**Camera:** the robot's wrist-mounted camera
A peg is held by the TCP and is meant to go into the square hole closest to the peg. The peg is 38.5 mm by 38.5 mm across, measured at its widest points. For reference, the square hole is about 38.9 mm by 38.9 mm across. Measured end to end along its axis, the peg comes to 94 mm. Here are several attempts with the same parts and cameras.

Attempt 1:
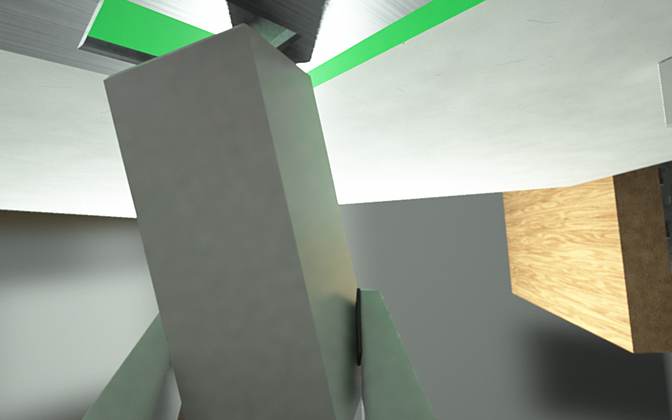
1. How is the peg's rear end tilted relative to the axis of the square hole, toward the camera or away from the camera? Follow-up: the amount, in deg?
away, 3 degrees
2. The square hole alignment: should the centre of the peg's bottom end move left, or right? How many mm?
left, 7.1 mm
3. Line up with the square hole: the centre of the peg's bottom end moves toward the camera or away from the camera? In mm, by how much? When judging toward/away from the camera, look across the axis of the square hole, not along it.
toward, 3.2 mm
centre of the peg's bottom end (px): [220, 73]
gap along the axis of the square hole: 6.0 mm

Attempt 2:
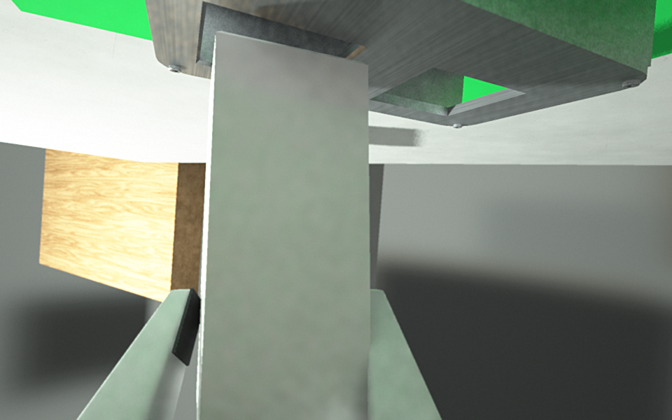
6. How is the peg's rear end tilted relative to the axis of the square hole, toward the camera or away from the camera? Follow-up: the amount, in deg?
toward, 8 degrees
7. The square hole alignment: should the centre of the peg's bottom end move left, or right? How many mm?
left, 2.7 mm
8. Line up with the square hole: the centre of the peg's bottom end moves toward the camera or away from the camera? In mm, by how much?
toward, 0.8 mm
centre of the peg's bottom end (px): [280, 79]
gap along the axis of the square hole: 6.2 mm

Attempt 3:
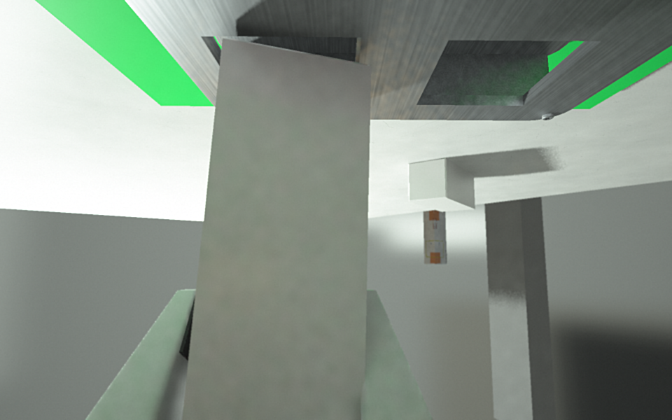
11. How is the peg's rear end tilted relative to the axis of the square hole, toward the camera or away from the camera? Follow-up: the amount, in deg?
toward, 3 degrees
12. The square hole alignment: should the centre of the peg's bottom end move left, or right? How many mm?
0.0 mm
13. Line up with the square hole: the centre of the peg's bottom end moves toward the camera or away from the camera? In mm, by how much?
0.0 mm
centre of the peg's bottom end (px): [291, 86]
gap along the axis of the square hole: 3.0 mm

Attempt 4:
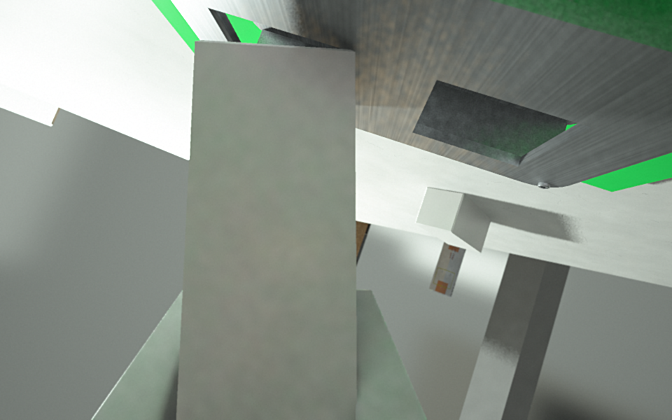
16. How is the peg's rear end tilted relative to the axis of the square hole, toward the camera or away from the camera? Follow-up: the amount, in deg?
toward, 6 degrees
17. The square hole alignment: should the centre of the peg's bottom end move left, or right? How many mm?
right, 2.1 mm
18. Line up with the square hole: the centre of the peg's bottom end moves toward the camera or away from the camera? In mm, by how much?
away, 6.0 mm
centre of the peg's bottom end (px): [281, 79]
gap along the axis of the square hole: 6.9 mm

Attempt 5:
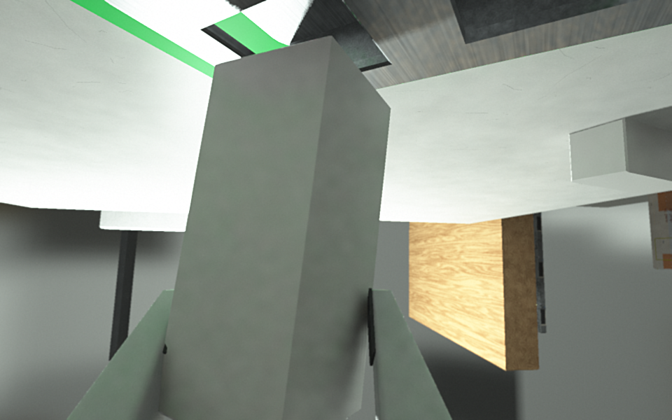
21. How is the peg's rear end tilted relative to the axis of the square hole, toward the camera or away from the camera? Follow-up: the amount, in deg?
toward, 1 degree
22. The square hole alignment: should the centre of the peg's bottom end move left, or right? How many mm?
left, 2.3 mm
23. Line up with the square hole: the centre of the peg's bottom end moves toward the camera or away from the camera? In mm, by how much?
toward, 3.3 mm
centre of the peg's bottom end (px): [309, 84]
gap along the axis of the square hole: 9.5 mm

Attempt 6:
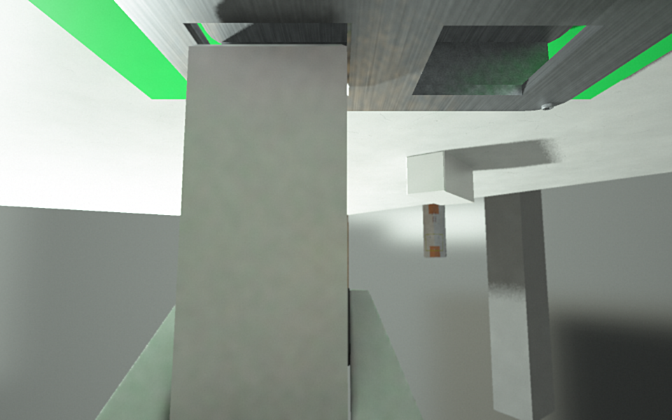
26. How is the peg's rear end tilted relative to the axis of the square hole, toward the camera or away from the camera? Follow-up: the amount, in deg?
0 degrees
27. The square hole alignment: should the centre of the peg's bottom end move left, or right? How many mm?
0.0 mm
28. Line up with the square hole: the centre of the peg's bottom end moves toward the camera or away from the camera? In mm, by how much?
0.0 mm
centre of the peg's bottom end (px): [281, 79]
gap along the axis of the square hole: 4.1 mm

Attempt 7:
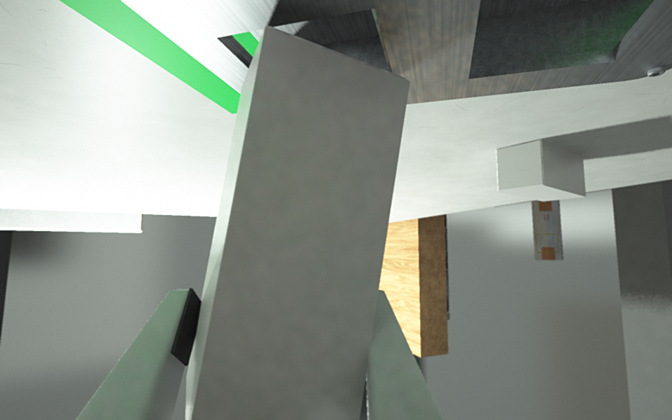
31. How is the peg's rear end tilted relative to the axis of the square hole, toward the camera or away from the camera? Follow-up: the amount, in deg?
away, 2 degrees
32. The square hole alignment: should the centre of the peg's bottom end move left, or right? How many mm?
right, 0.1 mm
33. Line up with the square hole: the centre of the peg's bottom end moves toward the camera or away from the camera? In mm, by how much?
0.0 mm
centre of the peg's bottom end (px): [318, 80]
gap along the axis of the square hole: 4.1 mm

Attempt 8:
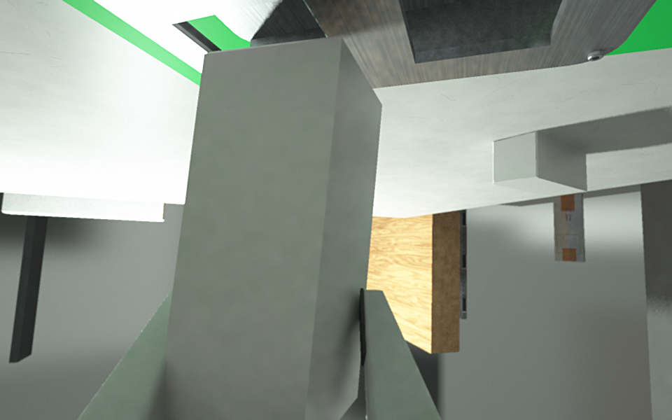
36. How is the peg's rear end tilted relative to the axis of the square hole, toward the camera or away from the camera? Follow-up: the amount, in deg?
away, 1 degree
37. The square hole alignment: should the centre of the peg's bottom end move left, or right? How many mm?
left, 10.1 mm
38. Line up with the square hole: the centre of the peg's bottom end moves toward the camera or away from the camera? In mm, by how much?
away, 9.8 mm
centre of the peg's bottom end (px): [303, 78]
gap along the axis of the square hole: 12.4 mm
